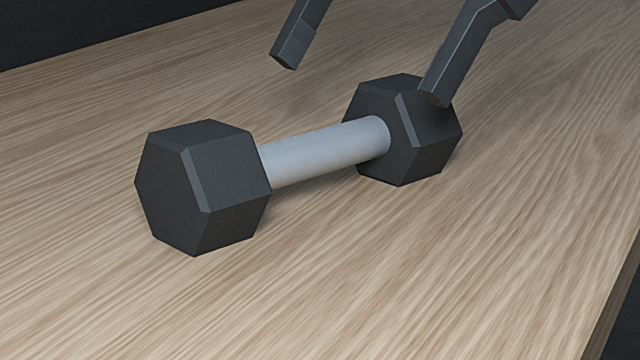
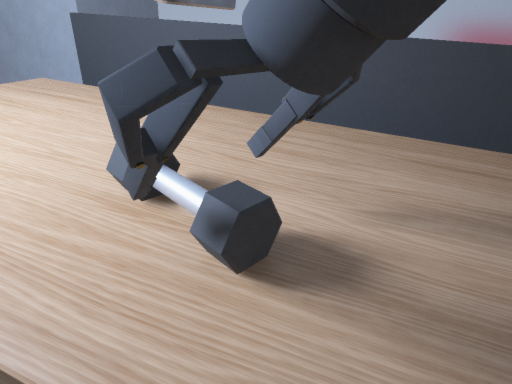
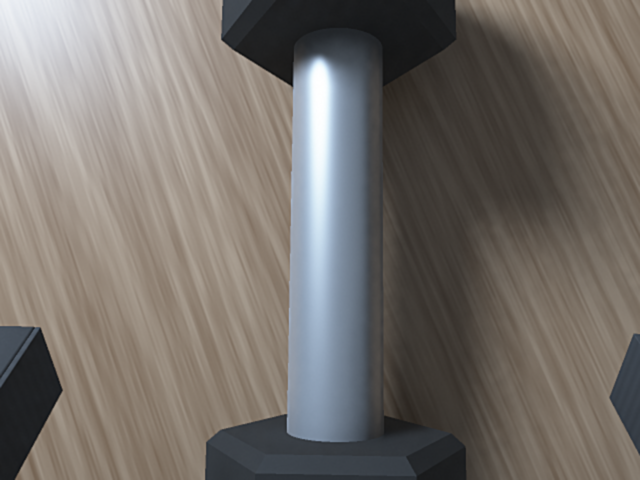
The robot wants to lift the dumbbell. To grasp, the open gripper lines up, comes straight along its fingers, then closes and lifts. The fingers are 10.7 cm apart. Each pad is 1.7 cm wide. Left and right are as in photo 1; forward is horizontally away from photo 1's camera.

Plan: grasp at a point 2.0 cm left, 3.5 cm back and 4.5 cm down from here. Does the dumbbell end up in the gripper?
Yes
